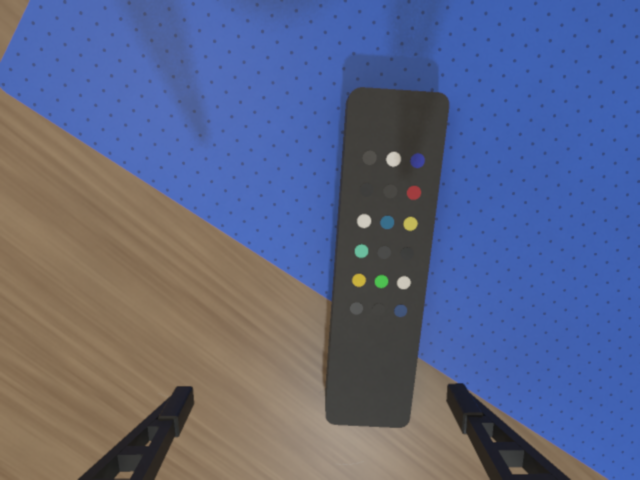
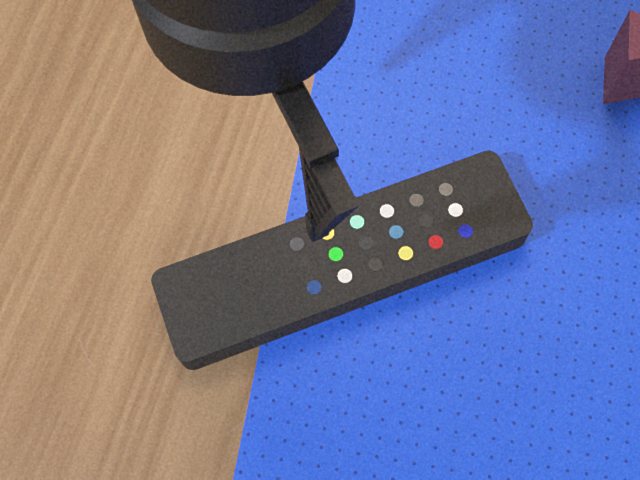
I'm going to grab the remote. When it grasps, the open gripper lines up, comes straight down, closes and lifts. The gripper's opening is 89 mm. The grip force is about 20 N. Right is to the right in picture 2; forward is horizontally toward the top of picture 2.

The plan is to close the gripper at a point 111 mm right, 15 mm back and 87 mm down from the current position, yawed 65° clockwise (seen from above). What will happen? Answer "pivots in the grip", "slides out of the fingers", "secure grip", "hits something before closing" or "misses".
slides out of the fingers
